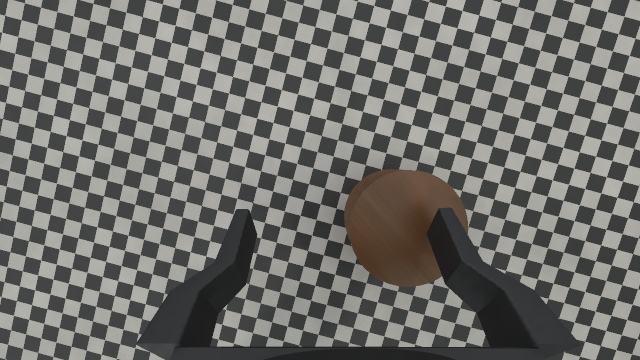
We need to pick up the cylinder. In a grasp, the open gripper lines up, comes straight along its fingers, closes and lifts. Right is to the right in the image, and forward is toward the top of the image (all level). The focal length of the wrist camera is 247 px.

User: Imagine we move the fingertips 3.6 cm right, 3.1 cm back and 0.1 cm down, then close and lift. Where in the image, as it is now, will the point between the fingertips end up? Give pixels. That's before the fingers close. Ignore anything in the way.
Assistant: [405, 276]

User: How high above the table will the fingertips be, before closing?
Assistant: 4.6 cm

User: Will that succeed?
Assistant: No.
